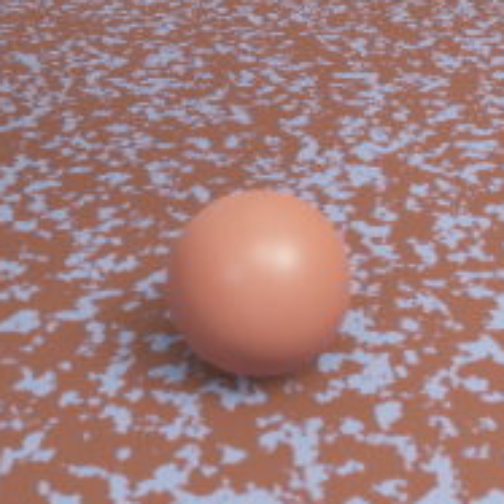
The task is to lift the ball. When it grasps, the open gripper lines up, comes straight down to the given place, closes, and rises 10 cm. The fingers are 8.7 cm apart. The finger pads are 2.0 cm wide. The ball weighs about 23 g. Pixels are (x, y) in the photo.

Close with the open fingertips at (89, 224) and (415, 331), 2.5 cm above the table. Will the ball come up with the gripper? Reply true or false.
true
